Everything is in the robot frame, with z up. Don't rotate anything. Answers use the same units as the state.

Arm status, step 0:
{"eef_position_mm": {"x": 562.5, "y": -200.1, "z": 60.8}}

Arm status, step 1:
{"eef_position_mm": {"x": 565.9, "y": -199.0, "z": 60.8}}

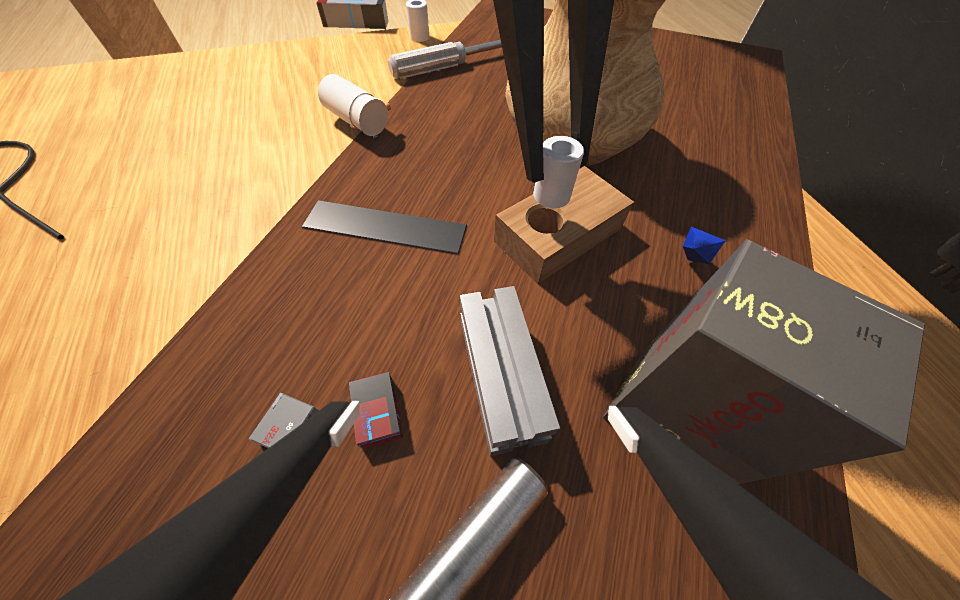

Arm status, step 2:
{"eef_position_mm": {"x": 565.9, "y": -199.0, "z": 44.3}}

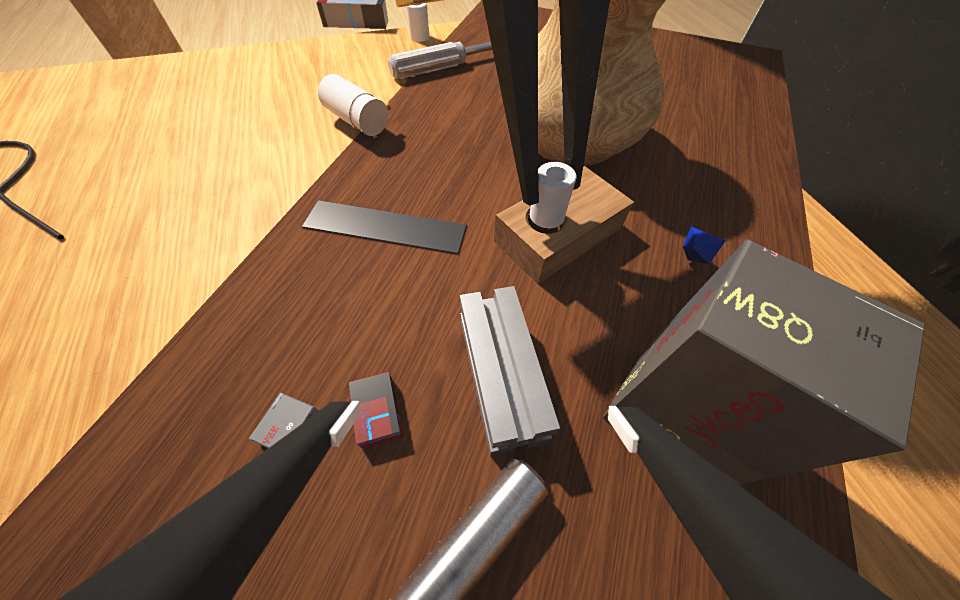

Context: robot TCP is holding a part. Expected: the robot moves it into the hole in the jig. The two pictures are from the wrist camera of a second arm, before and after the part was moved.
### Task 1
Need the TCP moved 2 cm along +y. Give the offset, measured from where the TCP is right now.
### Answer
{"x": 0.0, "y": 20.0, "z": 0.0}

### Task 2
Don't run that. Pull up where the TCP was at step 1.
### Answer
{"x": 565.9, "y": -199.0, "z": 60.8}
